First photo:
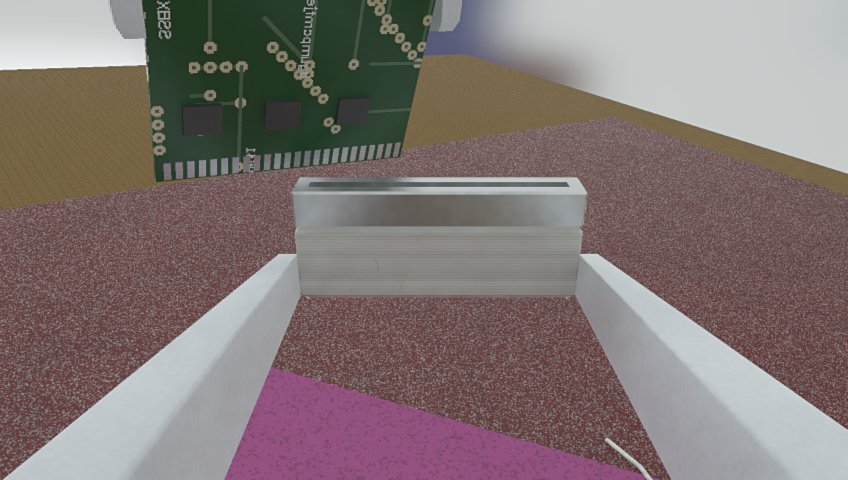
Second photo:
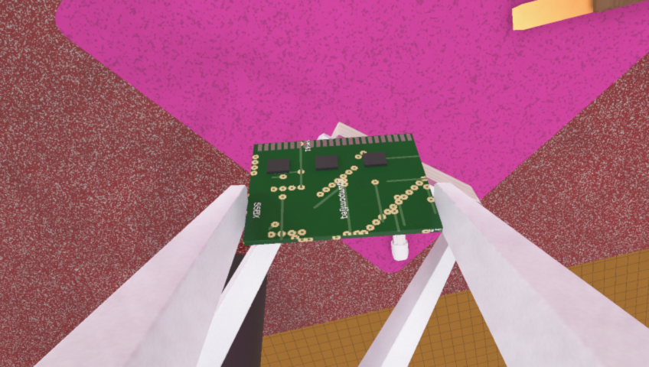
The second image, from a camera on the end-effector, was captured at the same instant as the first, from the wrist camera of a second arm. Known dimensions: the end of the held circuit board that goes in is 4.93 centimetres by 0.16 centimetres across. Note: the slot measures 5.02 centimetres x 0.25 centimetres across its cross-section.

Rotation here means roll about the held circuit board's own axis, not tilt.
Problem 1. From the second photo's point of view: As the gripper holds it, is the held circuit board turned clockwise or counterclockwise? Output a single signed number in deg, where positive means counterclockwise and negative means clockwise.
2.1
